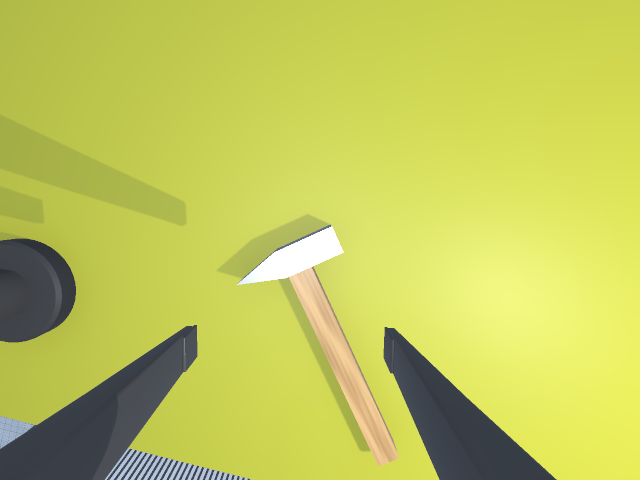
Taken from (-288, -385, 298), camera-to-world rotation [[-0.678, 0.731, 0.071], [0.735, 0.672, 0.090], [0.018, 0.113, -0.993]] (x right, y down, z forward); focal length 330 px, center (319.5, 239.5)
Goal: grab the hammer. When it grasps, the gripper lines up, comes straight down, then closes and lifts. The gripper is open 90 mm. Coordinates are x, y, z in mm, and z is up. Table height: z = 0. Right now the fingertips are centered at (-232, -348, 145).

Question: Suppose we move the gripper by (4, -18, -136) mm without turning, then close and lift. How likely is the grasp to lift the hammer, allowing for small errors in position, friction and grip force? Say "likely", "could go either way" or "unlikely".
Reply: could go either way

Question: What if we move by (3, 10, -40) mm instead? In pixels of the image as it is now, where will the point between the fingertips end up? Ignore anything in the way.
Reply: (305, 328)

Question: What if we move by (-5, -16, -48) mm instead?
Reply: (282, 287)

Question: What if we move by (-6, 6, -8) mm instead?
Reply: (309, 334)

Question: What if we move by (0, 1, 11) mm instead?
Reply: (291, 353)

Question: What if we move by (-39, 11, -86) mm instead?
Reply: (346, 264)

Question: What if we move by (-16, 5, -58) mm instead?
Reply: (320, 291)

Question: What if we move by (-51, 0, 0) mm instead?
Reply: (364, 264)

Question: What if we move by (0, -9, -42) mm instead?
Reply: (284, 302)
